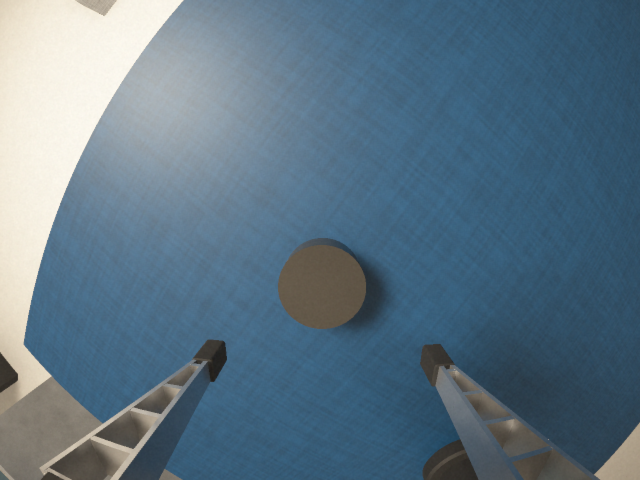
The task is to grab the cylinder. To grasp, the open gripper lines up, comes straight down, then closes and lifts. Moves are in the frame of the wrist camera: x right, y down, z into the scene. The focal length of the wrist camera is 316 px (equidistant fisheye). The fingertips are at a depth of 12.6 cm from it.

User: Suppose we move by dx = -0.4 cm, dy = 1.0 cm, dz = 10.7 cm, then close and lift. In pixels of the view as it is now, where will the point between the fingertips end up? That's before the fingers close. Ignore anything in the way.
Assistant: (316, 317)

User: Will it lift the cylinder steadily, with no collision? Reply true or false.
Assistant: false
